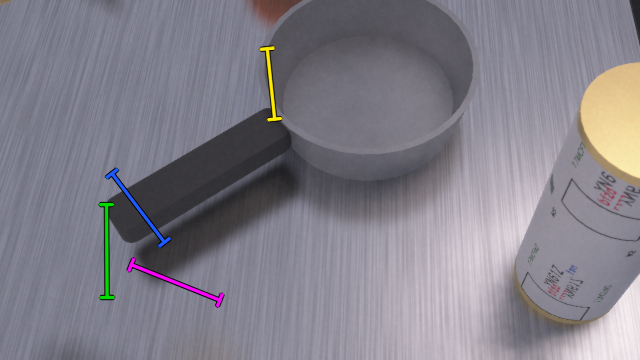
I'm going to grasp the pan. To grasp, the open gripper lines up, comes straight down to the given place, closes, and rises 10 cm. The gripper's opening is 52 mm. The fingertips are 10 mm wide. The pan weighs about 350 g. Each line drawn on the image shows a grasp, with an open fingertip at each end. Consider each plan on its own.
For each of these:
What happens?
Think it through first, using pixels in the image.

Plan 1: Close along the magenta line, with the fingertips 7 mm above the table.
Open fingertips: (131, 264) and (219, 300)
Way in: a finger hits the pan at (119, 229).
Answer: A finger hits the pan on the way in.

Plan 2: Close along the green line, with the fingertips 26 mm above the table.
Open fingertips: (106, 204) and (107, 297)
Way in: clear.
The fingers overlap it by 8 mm from their tips.
They only catch its edge, so the first finger pushes it aside.
Answer: A finger catches its edge, and pushes it aside.
